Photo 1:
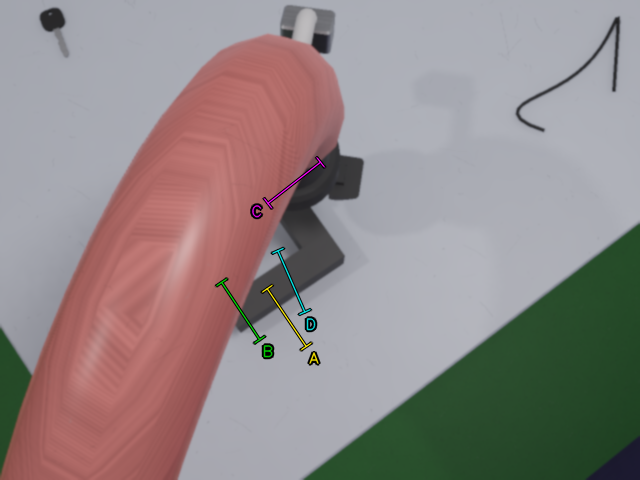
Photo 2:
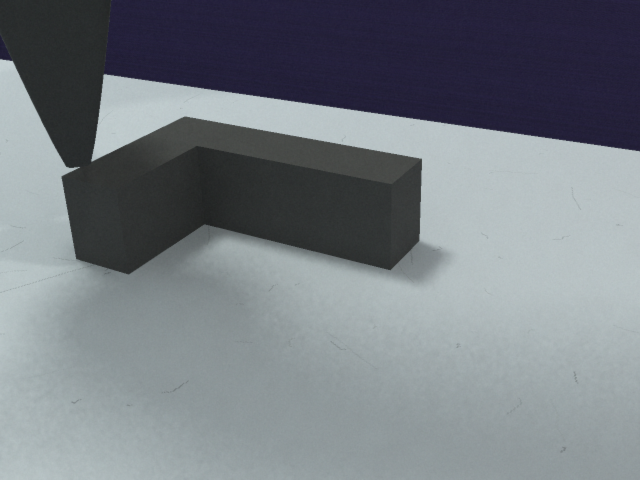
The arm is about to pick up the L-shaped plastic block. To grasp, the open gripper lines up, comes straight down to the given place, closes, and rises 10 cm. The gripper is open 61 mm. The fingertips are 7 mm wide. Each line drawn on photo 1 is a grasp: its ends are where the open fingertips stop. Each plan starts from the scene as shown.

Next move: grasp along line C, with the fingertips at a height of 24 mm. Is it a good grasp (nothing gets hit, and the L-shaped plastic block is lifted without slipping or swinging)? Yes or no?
No

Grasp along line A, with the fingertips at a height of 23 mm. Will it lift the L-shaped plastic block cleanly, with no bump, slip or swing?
No
